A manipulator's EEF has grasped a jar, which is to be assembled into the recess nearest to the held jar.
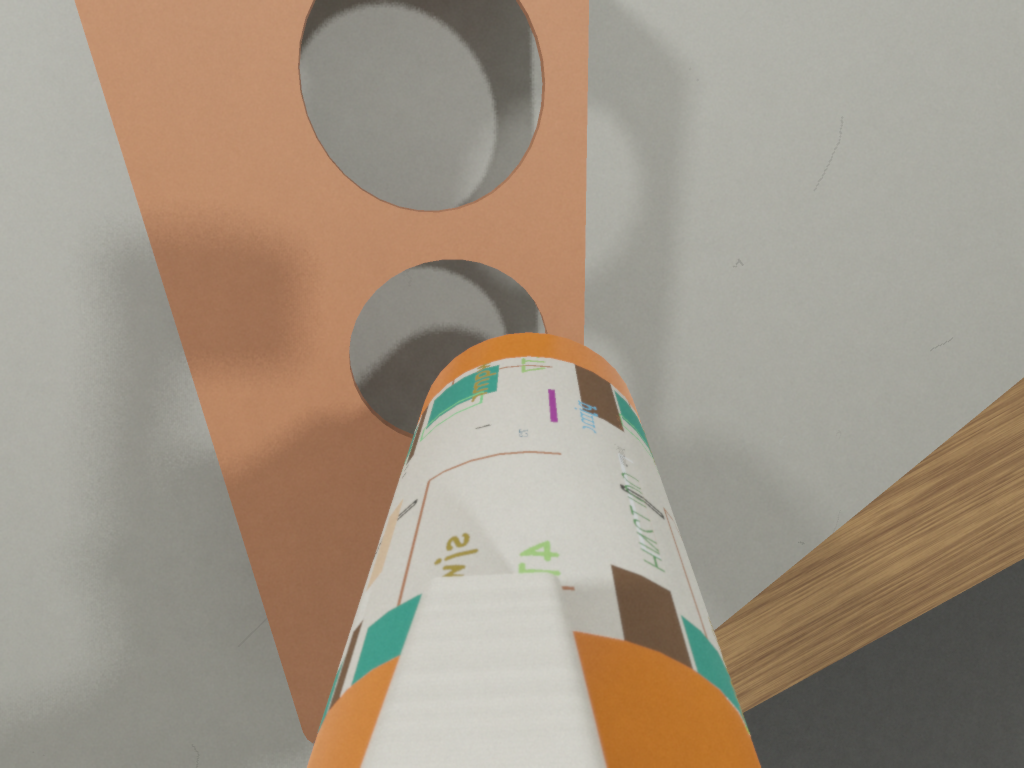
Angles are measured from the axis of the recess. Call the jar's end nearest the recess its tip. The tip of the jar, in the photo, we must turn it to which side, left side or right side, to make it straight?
left

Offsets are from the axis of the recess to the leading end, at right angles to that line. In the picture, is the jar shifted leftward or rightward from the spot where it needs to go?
It's shifted rightward.

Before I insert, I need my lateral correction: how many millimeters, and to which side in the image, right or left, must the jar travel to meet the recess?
11.9 mm, left

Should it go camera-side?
Yes.

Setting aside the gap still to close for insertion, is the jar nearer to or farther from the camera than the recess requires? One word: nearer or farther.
farther
